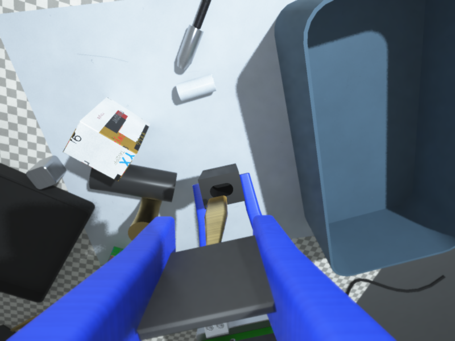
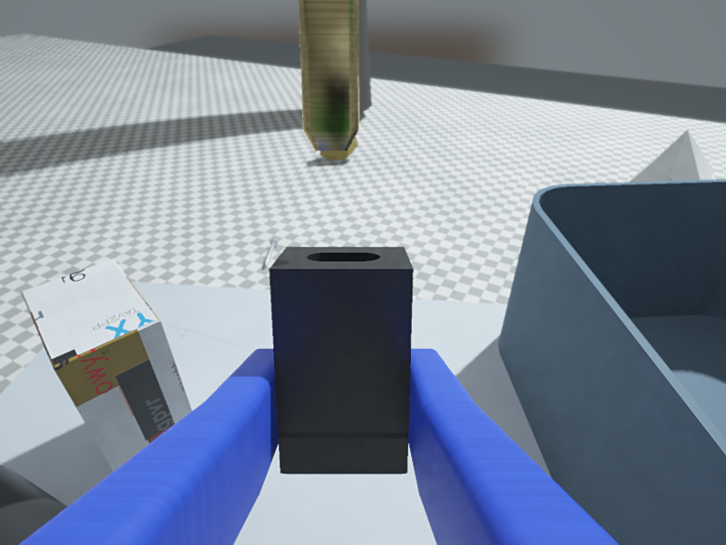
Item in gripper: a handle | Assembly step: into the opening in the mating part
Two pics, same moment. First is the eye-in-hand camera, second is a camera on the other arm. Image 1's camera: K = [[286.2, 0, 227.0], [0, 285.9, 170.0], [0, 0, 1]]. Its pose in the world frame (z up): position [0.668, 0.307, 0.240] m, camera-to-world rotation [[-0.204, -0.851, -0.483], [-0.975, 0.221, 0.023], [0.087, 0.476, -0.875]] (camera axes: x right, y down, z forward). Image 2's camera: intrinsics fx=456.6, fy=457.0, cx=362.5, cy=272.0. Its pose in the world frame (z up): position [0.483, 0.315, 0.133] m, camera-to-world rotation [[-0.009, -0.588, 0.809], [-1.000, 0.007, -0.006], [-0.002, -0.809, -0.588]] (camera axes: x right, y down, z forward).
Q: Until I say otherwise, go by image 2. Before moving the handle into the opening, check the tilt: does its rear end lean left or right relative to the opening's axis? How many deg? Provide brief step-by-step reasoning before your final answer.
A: Leading end at (331,150)
20 mm back along its center line: (329,42)
If it were straight, that would be at (329,42)
The difference has a component of 0.0 px left
At about 5.24 px/mm, that's 0.0 / 5.24 = 0.0 mm
Its rear end leans asin(0.0 / 20) = 0° that way
Final answer: 0 deg
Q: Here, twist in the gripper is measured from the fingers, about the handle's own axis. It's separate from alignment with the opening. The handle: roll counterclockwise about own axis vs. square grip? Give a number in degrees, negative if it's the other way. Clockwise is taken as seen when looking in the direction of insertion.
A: 12
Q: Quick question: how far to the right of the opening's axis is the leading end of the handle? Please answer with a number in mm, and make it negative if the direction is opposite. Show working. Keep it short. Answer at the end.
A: Leading end at (331,150), opening at (343,256)
Gap along the axis ≈ 22.0 mm
Pushed straight in, it lands at (333,256)
Its miss has a component of 10.2 px left
Scale that way ≈ 4.66 px/mm
Offset = 10.2 / 4.66 = 2.2 mm
Final answer: -2.2
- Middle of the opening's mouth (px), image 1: (221,190)
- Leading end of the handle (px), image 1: (217,198)
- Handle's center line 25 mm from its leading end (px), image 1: (216,210)
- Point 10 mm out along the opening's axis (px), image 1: (221,193)
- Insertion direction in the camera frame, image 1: [-0.01, -0.14, 0.99]
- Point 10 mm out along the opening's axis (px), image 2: (342,210)
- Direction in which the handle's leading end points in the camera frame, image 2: [0.00, 0.97, 0.26]
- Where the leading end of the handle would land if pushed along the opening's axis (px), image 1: (218,191)
